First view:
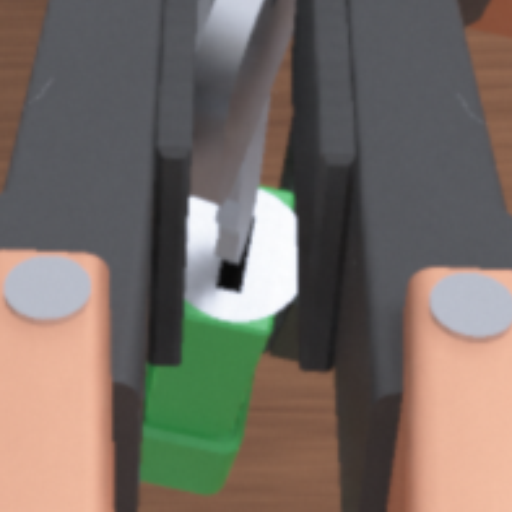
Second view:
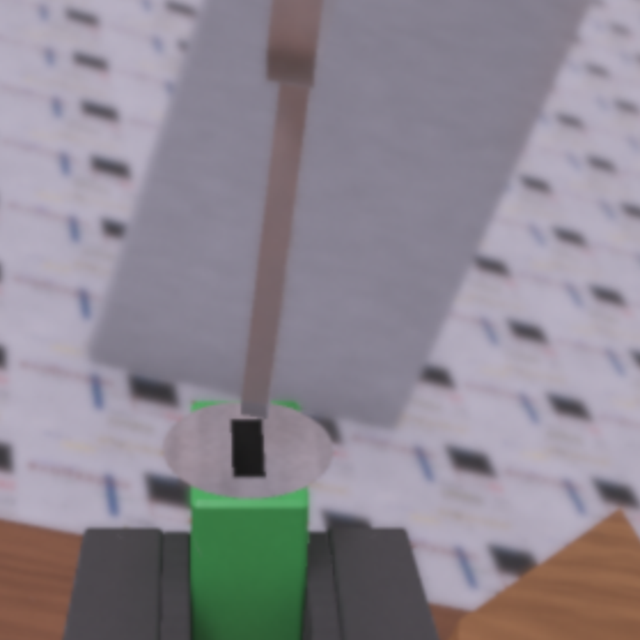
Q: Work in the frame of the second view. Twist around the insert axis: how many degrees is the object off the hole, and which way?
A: 9°, clockwise

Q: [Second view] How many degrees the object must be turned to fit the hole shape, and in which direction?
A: 9° counterclockwise

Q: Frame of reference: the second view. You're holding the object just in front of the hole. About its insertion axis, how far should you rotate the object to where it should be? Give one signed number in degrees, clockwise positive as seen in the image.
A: -9°

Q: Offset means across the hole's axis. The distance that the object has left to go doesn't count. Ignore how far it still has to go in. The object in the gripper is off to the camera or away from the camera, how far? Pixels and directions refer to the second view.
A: Away from the camera, 1.2 mm.

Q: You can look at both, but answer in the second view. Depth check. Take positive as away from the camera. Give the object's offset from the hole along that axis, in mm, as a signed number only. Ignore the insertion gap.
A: +1.2

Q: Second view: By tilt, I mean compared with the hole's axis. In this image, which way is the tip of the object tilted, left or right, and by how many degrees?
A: Left, 5 degrees

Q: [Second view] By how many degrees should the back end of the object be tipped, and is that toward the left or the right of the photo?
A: 5°, toward the left.

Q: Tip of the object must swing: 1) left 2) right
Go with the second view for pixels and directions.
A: 2
